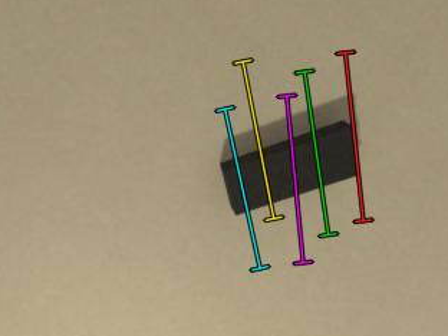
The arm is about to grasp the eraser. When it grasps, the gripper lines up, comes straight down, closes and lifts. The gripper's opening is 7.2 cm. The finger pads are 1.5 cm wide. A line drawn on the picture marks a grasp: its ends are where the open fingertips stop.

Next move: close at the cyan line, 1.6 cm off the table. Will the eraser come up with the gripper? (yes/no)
no
